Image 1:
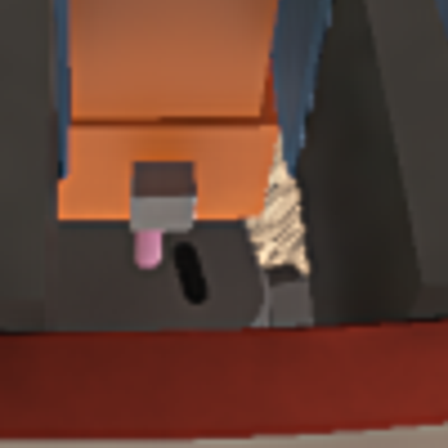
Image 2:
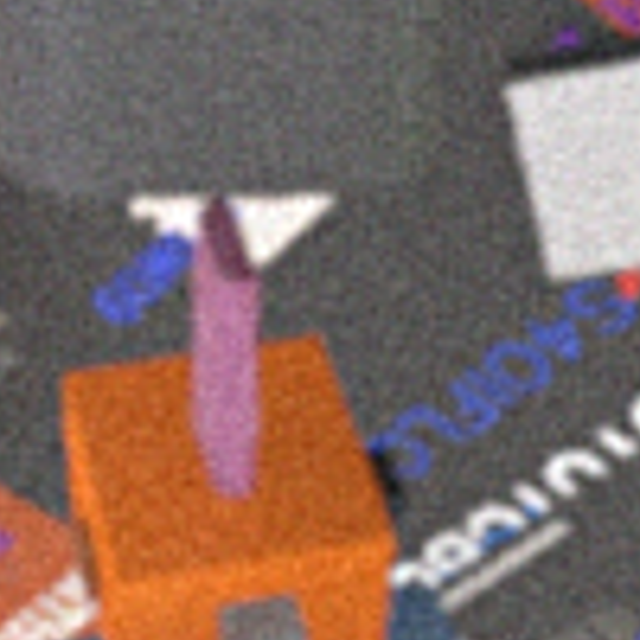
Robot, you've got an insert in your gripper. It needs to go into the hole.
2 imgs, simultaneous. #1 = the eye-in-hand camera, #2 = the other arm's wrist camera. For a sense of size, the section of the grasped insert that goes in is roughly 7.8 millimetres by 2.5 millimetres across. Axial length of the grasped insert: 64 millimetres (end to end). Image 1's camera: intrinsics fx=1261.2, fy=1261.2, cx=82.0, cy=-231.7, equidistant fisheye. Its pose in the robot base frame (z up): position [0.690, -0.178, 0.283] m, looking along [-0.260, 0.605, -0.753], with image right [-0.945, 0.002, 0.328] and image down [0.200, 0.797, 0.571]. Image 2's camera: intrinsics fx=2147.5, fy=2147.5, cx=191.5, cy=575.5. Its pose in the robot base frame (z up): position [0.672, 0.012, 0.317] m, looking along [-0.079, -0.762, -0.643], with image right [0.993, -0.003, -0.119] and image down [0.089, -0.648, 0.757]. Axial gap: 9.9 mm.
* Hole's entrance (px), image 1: (190, 272)
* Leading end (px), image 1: (146, 236)
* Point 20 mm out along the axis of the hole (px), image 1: (203, 167)
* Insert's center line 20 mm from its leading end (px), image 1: (155, 116)
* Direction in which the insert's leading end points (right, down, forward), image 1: [0.00, 0.80, 0.60]
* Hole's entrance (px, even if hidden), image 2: (133, 99)
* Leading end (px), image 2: (227, 242)
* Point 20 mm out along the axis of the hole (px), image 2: (140, 364)
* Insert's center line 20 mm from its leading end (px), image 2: (223, 477)
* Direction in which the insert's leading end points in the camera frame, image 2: [0.00, -0.65, -0.76]
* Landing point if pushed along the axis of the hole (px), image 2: (229, 102)
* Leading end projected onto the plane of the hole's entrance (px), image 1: (142, 284)
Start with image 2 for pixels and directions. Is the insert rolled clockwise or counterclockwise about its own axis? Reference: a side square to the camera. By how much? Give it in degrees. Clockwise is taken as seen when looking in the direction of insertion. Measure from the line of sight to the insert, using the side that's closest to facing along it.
14° clockwise
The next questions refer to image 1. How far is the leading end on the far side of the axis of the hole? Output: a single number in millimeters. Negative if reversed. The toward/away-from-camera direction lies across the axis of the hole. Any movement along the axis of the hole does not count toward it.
-2.0
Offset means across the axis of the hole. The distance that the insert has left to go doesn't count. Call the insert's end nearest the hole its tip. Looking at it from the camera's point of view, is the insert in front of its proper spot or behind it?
front
